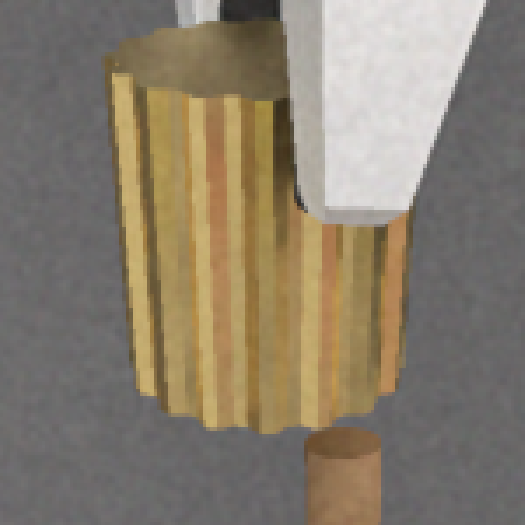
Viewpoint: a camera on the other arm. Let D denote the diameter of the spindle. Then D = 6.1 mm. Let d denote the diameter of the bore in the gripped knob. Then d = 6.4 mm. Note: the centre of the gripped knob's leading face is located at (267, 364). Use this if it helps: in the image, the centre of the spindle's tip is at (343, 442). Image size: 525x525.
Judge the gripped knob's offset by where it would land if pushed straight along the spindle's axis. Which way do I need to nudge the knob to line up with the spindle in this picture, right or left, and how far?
Right, 5.7 mm

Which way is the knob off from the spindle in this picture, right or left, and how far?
Left, 5.7 mm

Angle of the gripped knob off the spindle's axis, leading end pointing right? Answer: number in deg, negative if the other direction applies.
-1

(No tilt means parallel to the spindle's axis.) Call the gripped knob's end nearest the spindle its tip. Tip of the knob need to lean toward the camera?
Yes

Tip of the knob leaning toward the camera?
No

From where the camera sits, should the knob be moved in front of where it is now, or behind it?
behind

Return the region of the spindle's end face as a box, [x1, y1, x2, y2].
[305, 426, 382, 459]

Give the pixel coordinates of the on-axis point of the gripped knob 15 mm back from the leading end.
(265, 161)

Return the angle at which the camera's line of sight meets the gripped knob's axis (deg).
63

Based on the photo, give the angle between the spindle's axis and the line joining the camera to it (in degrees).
65
